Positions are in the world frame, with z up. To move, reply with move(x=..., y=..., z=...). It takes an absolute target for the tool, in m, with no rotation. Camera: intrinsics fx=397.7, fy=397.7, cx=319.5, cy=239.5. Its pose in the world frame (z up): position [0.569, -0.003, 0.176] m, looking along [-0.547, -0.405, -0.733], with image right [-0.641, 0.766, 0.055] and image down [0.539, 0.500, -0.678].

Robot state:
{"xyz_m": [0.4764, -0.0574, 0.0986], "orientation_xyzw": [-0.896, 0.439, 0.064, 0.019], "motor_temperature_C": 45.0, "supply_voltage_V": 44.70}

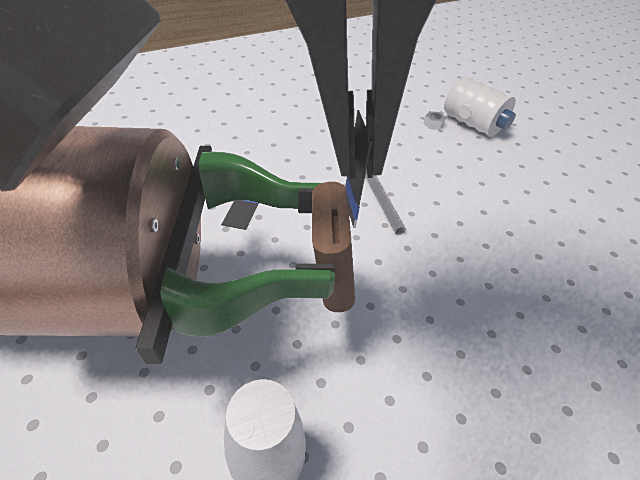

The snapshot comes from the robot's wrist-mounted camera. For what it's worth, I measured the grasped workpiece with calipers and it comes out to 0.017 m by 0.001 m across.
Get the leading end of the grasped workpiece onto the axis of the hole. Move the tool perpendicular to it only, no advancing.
move(x=0.4791, y=-0.0627, z=0.0977)
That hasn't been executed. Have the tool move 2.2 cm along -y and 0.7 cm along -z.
move(x=0.4764, y=-0.0794, z=0.0916)
